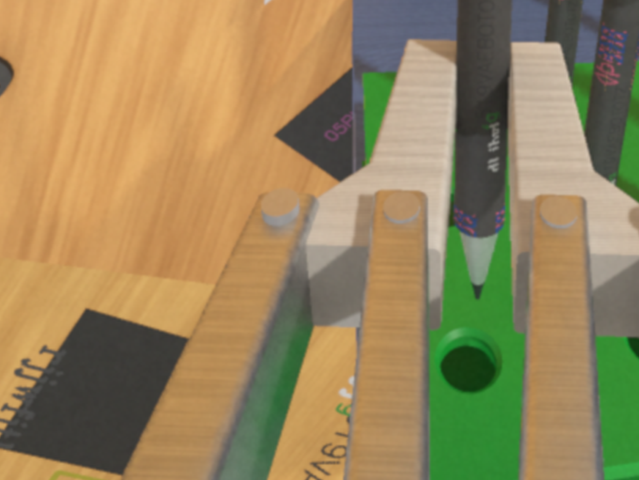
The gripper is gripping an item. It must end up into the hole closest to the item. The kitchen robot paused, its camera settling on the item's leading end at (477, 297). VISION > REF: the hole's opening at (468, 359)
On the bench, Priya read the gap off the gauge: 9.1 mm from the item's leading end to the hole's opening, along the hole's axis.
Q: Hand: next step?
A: Swing the item's tail end 3° right and 6° closer to the camera, pivoting on its leading end. Shift the item 0.6 mm left and 5.4 mm closer to the camera. Then push it straight in.
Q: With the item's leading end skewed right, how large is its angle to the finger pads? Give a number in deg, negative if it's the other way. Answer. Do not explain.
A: 0
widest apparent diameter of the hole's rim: 58 px
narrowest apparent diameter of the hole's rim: 55 px
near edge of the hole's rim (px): (465, 388)
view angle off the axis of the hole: 36°
